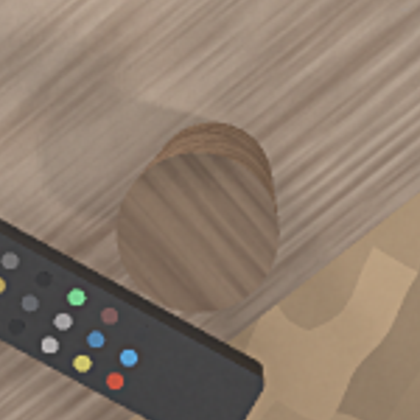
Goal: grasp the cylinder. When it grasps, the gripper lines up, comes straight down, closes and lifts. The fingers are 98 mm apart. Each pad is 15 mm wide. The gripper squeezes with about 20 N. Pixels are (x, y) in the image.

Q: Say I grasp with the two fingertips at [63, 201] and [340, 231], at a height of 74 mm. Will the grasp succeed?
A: Yes
